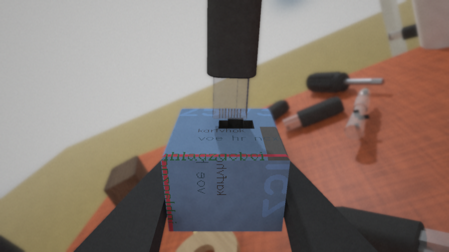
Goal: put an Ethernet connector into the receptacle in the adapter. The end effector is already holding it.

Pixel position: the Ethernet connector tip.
[229, 116]
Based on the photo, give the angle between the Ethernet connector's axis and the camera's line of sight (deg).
69
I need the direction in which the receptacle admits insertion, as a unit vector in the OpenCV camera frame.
[0.00, 0.91, 0.41]
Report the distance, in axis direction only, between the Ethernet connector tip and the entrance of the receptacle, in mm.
3.2
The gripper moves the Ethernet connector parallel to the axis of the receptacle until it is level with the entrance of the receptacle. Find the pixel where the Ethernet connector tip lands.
[229, 124]
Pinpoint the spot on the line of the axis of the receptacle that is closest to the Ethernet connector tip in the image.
[236, 116]
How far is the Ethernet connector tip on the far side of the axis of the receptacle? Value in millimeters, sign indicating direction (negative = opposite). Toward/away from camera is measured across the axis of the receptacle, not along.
-0.1
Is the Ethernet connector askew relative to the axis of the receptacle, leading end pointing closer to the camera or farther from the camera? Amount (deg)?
2° closer
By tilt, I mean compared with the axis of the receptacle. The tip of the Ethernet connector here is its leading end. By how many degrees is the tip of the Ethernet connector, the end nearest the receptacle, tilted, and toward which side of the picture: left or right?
2° to the left
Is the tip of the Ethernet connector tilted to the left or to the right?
The tip is tilted to the left.
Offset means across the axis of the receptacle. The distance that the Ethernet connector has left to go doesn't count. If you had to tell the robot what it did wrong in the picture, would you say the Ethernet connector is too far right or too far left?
I'd say it's too far left.
